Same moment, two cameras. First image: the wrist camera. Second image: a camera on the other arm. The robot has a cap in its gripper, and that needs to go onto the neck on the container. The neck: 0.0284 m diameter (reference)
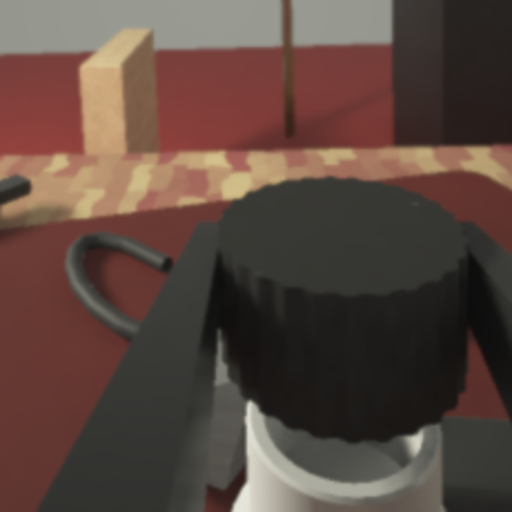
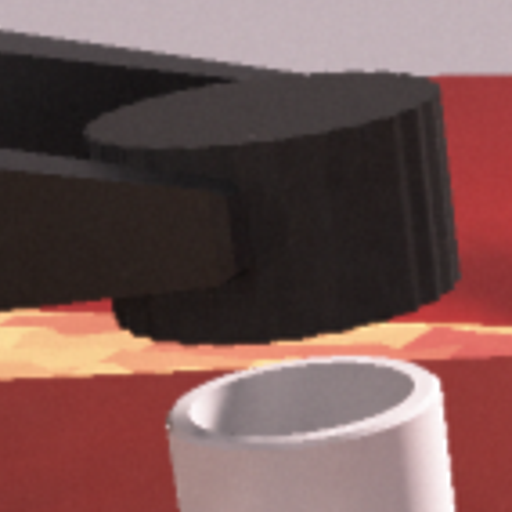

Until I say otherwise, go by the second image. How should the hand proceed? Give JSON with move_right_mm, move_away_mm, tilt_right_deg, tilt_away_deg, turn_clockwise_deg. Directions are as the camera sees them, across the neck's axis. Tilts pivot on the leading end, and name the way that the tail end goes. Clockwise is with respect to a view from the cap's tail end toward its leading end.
{"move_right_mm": 0.0, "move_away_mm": 0.0, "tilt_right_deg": 0, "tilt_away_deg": 0, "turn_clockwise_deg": 0}
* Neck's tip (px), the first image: [341, 415]
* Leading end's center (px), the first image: [340, 346]
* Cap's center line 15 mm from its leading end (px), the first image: [338, 250]
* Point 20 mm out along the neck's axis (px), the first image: [338, 288]
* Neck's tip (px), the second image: [302, 397]
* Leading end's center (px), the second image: [287, 293]
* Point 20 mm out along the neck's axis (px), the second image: [276, 206]
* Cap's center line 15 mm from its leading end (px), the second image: [267, 146]
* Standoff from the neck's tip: 11.0 mm
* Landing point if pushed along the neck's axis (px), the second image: [302, 397]
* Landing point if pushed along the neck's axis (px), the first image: [341, 415]
